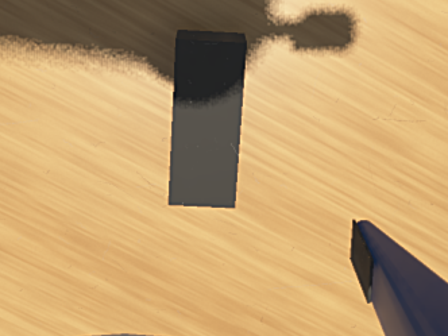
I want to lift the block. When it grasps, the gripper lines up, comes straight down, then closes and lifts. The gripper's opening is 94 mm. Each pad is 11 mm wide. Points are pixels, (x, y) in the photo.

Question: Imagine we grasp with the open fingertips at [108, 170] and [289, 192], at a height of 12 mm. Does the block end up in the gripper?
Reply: Yes.
